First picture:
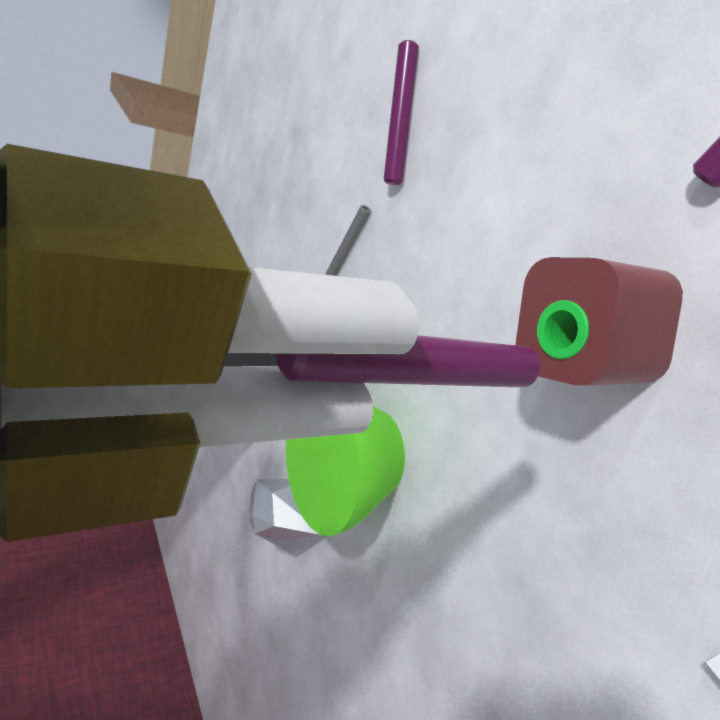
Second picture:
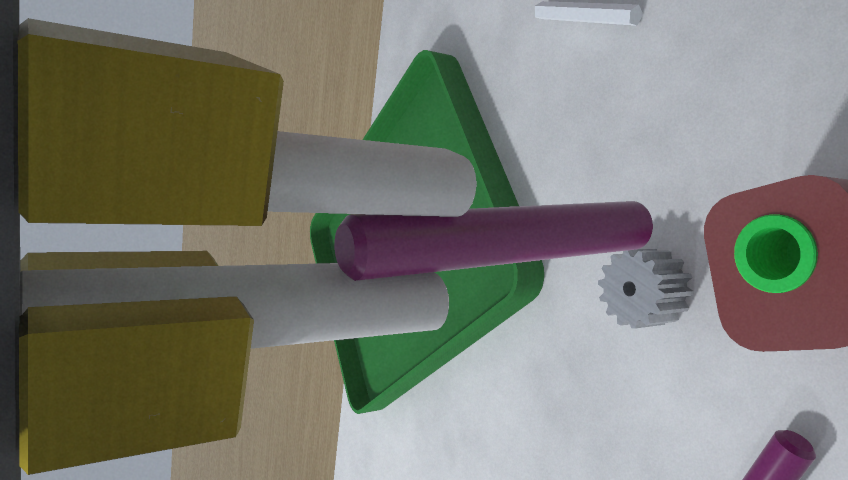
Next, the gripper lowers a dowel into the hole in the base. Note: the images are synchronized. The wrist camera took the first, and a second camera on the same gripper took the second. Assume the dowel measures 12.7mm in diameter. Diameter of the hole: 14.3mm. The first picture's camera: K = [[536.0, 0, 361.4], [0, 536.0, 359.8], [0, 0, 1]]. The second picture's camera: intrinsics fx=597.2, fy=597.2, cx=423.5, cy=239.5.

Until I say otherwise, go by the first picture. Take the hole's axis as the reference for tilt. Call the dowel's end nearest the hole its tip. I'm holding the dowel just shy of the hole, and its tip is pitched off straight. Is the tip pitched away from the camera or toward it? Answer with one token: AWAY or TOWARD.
AWAY
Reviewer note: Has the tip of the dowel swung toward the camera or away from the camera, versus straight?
The tip has swung 3.1° away from the camera.
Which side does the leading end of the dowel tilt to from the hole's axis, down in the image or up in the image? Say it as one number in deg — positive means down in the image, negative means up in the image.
2.9
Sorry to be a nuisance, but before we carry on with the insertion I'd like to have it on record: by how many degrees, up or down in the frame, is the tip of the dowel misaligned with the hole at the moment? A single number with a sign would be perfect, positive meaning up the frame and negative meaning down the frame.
-2.9°
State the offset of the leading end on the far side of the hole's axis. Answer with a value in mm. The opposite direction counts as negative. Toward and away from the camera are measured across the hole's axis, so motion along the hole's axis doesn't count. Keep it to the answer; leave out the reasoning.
-14
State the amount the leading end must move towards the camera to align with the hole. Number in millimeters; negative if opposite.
-14
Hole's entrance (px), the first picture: [560, 329]
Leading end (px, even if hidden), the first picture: [525, 367]
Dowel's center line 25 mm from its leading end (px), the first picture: [470, 363]
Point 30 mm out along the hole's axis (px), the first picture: [504, 326]
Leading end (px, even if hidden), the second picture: [636, 225]
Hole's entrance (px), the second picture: [772, 253]
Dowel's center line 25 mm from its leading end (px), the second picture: [567, 230]
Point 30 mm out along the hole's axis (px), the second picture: [709, 255]
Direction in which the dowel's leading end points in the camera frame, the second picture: [0.85, -0.07, 0.52]
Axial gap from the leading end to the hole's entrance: 35 mm
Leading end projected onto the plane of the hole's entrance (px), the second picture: [712, 226]
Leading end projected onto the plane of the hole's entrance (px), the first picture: [593, 366]
